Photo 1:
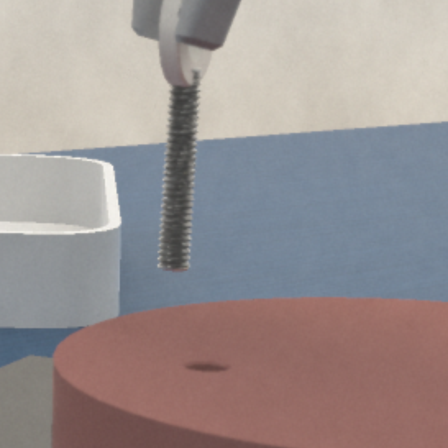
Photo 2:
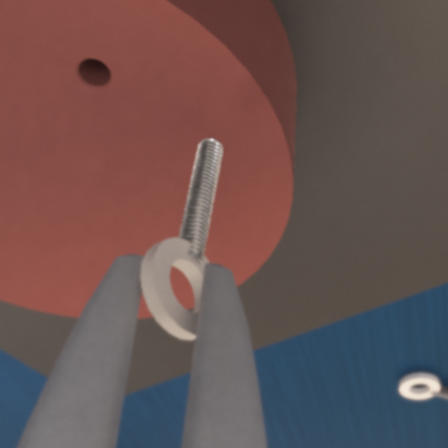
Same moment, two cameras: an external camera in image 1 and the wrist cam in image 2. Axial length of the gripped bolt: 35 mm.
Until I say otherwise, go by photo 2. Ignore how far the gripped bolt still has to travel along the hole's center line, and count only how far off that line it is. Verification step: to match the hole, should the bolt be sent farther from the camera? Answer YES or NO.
NO
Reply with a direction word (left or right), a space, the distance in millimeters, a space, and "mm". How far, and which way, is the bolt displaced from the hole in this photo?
right 19.8 mm
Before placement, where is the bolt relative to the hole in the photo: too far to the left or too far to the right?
It's too far to the right.
